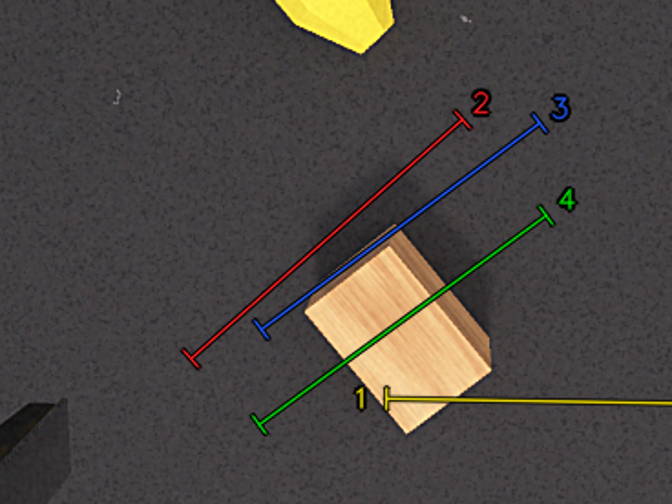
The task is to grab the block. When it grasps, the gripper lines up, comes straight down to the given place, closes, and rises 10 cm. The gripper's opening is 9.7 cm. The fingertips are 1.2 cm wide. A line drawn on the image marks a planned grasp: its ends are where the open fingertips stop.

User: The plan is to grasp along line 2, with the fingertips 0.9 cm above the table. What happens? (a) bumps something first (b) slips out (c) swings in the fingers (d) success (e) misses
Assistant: e
